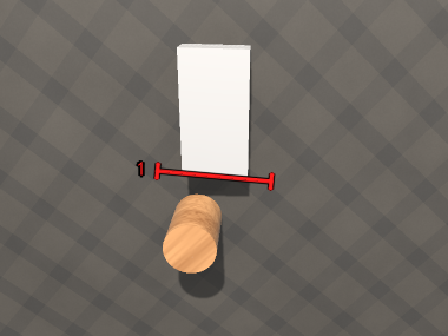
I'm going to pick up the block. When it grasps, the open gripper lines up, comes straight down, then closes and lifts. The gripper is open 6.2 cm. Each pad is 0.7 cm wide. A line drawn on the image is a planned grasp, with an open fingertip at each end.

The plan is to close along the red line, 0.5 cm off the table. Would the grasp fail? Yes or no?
Yes
